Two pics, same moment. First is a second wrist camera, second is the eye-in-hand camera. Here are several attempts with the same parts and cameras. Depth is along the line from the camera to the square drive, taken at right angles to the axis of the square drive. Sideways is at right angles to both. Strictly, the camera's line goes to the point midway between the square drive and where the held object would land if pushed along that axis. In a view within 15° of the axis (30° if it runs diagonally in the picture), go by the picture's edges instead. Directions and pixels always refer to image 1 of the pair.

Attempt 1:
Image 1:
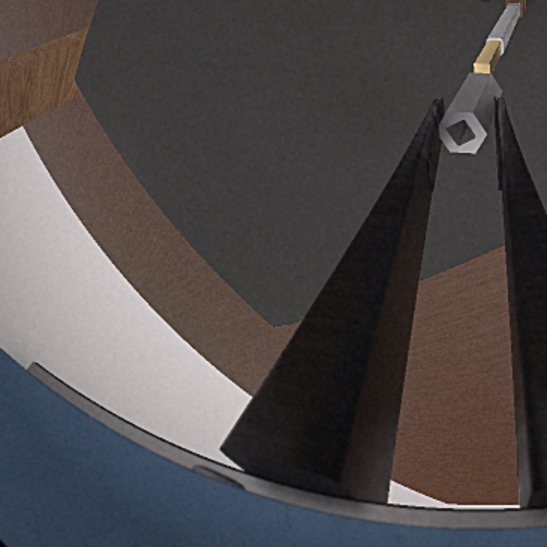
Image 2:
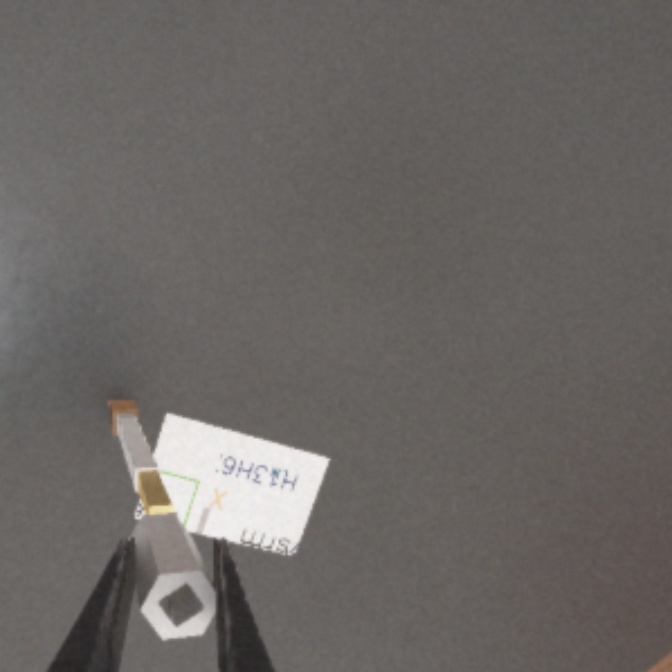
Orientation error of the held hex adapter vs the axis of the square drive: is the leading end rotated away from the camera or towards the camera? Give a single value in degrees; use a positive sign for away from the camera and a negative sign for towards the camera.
0
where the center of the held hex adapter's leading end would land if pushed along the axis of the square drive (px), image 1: [489, 73]

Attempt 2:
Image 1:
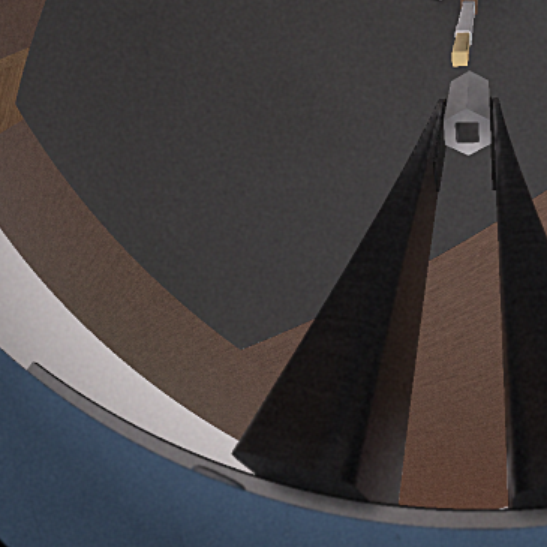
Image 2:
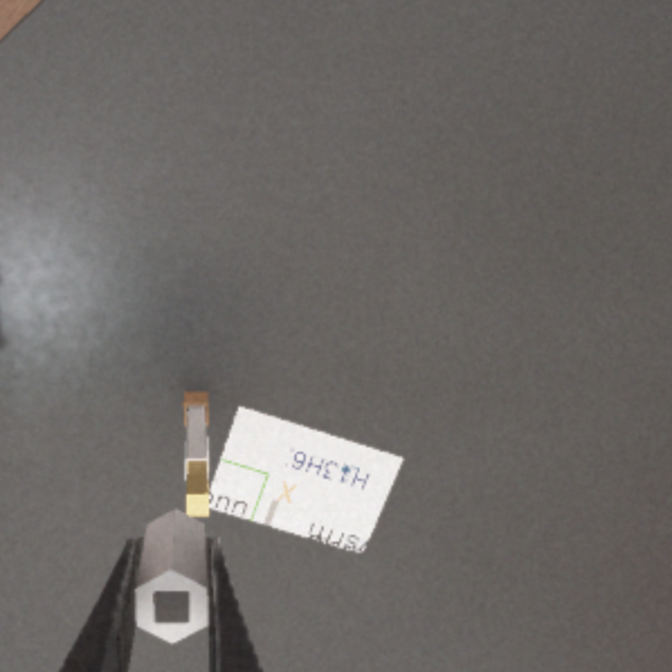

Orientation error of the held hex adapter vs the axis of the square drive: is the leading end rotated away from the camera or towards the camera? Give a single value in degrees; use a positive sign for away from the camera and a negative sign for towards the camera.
0

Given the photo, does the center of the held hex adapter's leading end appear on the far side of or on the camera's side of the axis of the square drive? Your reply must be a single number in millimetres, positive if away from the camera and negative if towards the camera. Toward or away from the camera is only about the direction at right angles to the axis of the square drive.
2
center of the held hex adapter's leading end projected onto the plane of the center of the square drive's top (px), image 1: [472, 64]

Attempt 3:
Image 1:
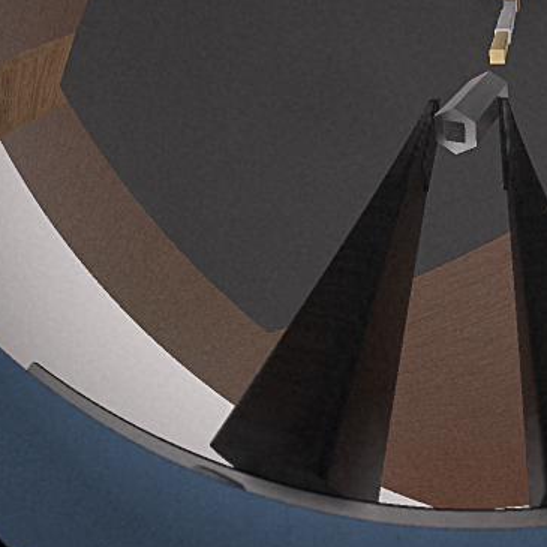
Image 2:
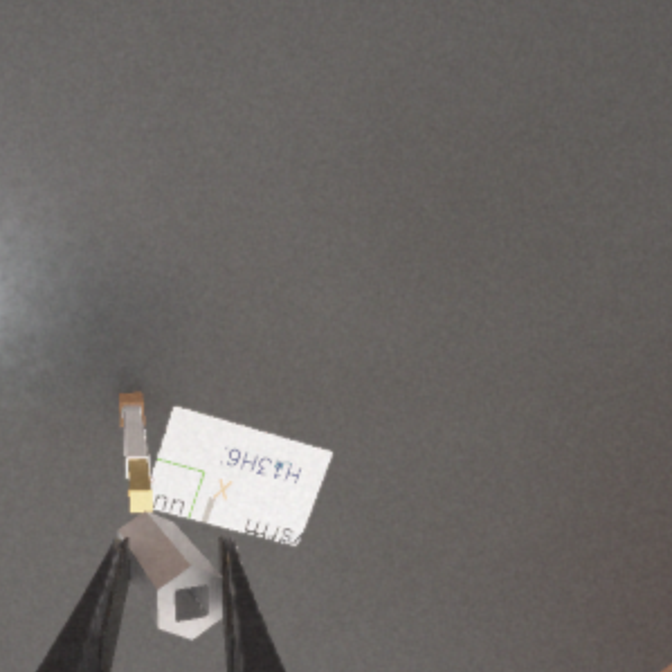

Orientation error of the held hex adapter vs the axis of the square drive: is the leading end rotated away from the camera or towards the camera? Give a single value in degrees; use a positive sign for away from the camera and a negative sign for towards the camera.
-4

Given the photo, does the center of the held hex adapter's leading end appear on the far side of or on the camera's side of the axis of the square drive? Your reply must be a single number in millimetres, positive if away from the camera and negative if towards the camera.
2
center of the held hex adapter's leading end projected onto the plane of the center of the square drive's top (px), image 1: [497, 61]
